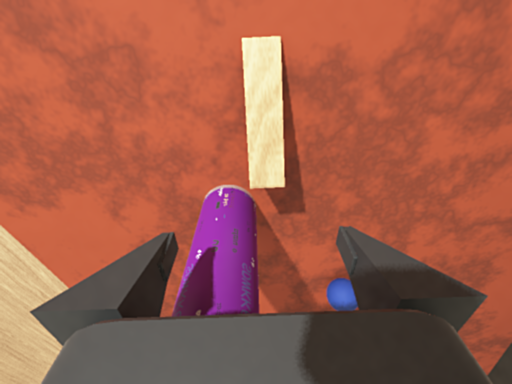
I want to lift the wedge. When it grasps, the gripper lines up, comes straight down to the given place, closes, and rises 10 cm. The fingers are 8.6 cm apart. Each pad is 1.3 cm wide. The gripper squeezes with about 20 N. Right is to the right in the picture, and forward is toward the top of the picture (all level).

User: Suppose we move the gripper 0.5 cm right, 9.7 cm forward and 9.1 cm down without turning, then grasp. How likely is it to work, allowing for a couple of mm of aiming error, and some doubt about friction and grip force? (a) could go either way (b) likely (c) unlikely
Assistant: c

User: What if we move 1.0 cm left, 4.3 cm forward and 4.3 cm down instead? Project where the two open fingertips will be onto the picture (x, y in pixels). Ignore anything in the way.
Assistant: [166, 135] and [311, 130]

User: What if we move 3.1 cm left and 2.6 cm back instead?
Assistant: [132, 272] and [277, 267]

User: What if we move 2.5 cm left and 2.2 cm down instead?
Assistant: [144, 215] and [285, 210]

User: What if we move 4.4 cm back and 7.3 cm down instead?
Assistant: [206, 217] and [303, 214]

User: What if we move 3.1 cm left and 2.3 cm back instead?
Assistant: [131, 268] and [277, 263]

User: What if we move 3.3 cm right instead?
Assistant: [238, 239] and [397, 233]

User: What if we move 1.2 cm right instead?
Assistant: [198, 239] and [358, 234]

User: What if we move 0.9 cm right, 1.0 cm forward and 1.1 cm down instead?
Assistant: [194, 212] and [350, 207]
